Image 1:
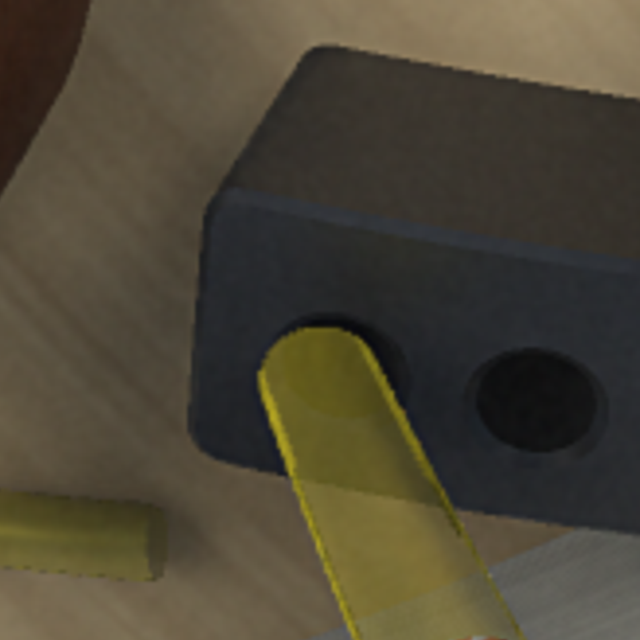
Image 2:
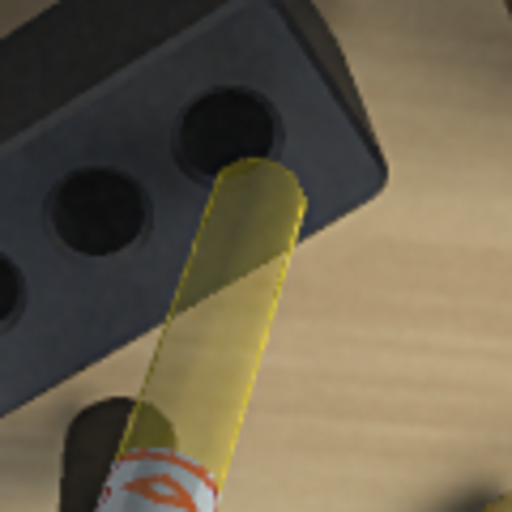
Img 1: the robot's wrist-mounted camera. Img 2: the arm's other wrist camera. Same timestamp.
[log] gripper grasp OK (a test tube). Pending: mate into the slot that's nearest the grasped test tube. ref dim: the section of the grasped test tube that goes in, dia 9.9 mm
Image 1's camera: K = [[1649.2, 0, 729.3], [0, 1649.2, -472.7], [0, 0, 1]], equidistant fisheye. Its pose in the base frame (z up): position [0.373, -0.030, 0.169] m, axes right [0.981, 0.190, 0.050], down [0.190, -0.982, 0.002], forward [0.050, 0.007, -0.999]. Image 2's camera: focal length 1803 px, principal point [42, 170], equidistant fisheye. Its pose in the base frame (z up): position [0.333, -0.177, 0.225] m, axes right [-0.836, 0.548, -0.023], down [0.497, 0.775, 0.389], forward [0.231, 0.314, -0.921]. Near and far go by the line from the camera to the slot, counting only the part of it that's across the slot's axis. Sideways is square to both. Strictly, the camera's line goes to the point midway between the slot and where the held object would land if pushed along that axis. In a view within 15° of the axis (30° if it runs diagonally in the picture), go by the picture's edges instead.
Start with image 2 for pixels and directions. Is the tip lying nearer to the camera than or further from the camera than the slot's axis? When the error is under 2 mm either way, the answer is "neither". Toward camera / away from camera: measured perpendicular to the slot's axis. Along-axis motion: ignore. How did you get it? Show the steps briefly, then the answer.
Image 2: tip at [261, 191], slot at [227, 138]
Image 1: tip at [316, 374], slot at [338, 374]
Let g be the gap along the axis, d the offset away from image 2's camera, and s the offset to the right in image 2
s ≈ 2.4 mm
In image 2 it looks 6.3 mm out along the axis: 0.38 g + 0.93 d - 0.01 s = 6.3
In image 1 it looks 0.6 mm out along the axis: 0.52 g - 0.84 d - 0.16 s = 0.6
Solving: g = 7.8 mm, d = 3.6 mm
=> further
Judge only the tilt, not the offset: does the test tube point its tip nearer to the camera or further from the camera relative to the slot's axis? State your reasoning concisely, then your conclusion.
Tip at [261, 191]
30 mm back along its center line: [198, 383]
If it were straight, that would be at [289, 322]
The difference has a component of 52.5 px further from the camera
At about 9.37 px/mm, that's 52.5 / 9.37 = 5.6 mm
Its tail end leans asin(5.6 / 30) = 11° that way, so its tip points nearer to the camera
=> nearer
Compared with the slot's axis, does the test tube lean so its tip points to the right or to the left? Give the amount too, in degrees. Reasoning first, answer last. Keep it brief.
Tip at [261, 191]
30 mm back along its center line: [198, 383]
If it were straight, that would be at [289, 322]
The difference has a component of 101.7 px to the left
At about 10.73 px/mm, that's 101.7 / 10.73 = 9.5 mm
Its tail end leans asin(9.5 / 30) = 18° that way, so its tip points to the right
=> right, 18°
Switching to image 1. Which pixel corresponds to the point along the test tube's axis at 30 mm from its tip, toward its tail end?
[408, 578]
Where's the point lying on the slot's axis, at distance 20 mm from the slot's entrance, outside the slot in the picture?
[295, 497]
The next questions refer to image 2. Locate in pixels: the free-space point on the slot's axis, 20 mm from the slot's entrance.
[241, 213]
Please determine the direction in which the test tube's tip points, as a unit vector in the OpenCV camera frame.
[0.29, -0.59, 0.75]
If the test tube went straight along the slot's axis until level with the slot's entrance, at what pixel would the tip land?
[255, 164]
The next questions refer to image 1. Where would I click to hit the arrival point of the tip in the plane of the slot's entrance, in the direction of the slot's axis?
[332, 331]
